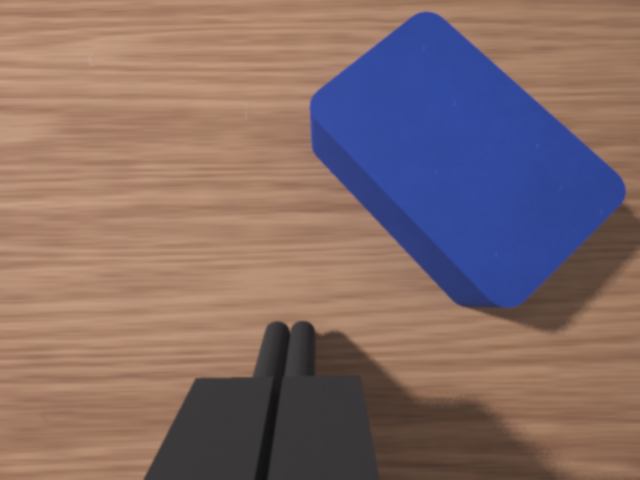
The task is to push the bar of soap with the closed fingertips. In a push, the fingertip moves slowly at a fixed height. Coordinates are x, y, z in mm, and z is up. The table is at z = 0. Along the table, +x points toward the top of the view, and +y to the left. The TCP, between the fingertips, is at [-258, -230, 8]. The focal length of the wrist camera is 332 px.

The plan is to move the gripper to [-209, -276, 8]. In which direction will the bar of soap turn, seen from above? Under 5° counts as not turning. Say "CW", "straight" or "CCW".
straight
